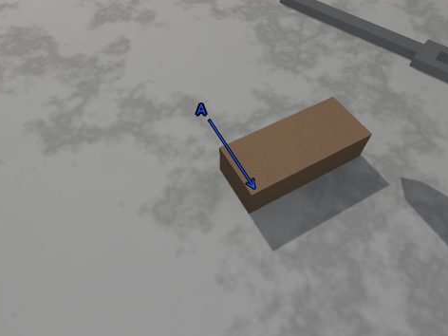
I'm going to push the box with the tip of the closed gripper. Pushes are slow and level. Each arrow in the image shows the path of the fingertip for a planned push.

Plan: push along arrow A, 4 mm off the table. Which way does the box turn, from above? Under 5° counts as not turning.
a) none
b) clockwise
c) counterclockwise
c
